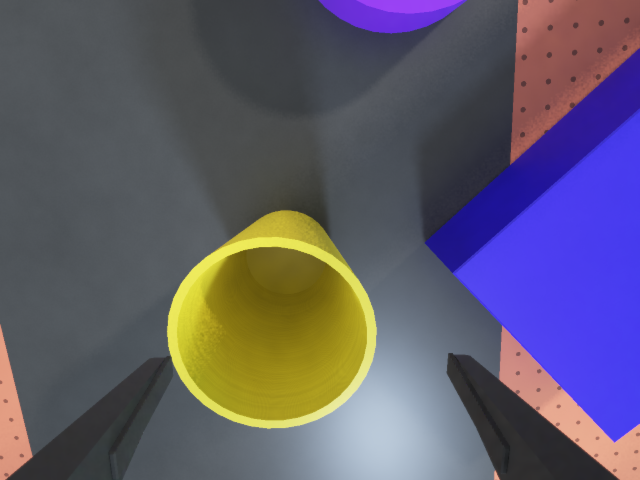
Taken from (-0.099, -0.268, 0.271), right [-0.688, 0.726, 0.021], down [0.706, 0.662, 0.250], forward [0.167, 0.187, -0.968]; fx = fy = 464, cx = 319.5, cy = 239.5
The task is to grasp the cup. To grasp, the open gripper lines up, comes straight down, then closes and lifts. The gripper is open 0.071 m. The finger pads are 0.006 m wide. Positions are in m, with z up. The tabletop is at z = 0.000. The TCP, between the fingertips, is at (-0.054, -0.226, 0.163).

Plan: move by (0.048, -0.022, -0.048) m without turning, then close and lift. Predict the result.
The fingers miss it, and close on air.
